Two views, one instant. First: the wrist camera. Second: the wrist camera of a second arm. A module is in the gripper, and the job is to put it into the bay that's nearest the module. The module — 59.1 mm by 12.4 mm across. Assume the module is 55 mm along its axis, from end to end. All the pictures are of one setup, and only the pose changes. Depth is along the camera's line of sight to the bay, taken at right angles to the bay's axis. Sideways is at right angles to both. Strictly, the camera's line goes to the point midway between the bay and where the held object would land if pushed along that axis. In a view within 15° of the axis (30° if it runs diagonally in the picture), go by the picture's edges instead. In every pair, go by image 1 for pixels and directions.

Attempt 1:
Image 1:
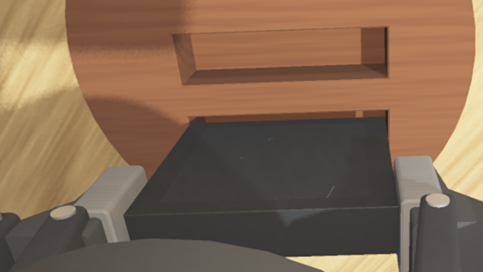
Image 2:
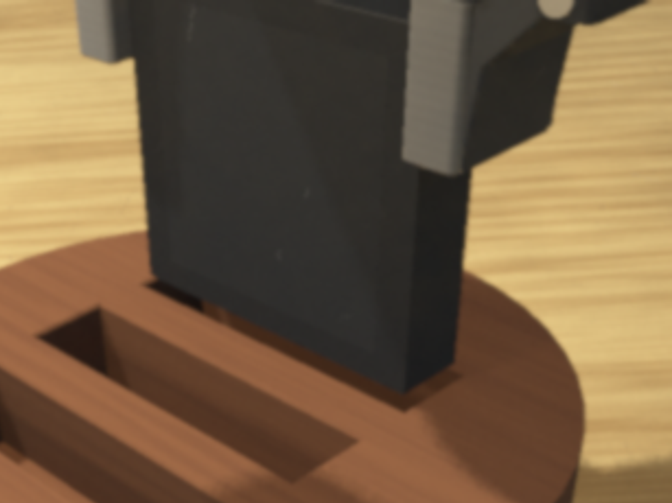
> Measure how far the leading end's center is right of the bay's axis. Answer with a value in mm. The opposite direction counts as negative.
0.0

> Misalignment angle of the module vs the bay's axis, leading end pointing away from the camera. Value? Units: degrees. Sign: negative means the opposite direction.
0

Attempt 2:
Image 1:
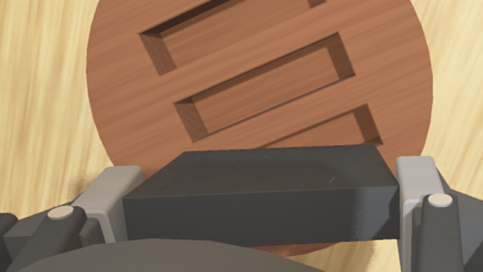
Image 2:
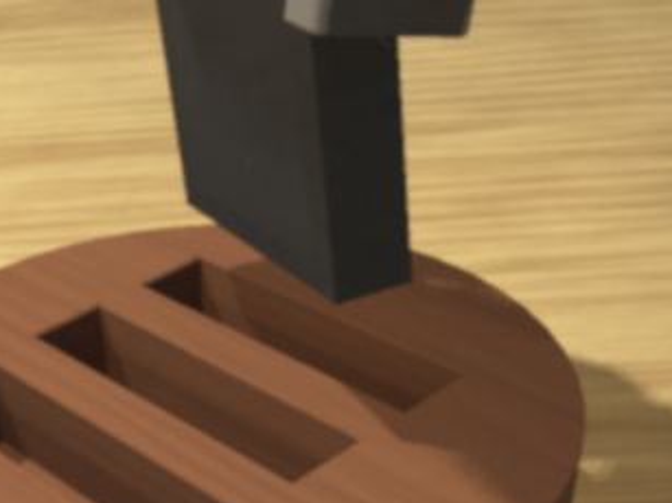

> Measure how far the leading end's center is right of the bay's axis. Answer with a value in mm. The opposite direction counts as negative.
-0.4

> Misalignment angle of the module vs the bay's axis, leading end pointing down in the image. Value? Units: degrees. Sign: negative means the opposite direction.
3

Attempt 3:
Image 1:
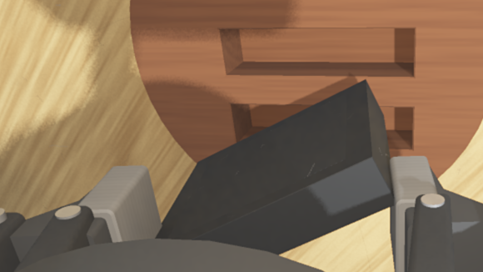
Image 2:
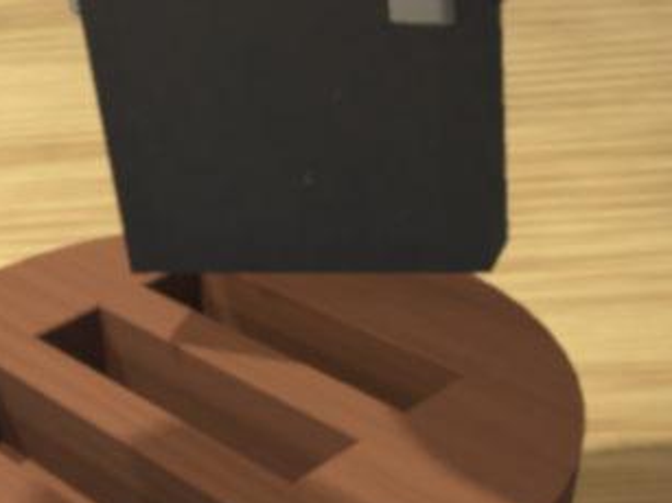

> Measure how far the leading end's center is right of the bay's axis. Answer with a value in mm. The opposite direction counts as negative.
-6.7

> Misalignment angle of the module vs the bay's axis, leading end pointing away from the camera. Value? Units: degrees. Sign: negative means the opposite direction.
5

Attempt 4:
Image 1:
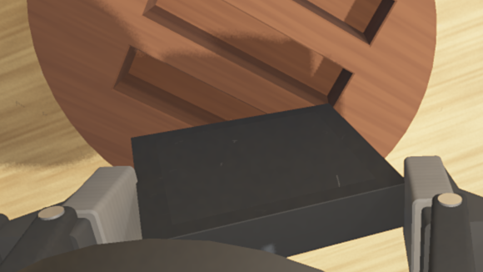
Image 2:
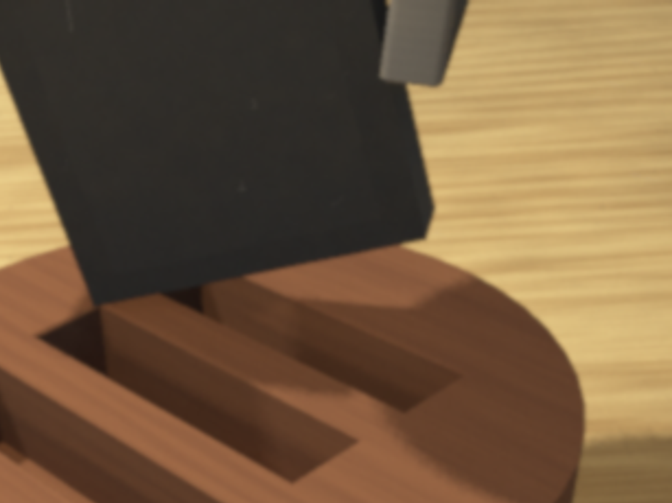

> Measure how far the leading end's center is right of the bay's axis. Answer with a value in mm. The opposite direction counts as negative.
7.6

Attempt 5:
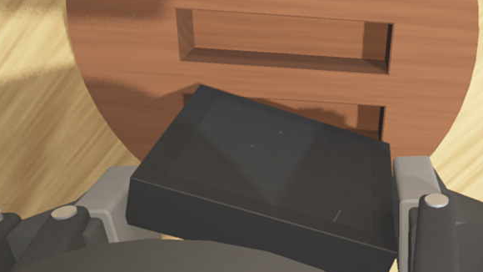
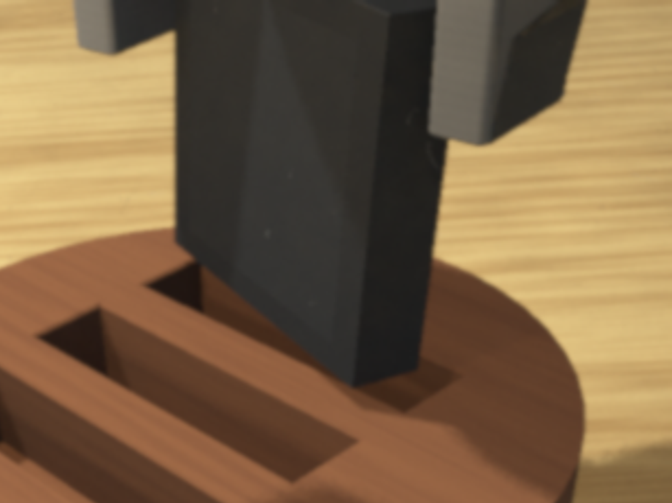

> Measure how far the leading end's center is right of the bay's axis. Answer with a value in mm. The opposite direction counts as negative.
3.2

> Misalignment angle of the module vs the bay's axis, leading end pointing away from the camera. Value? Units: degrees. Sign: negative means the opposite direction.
-4
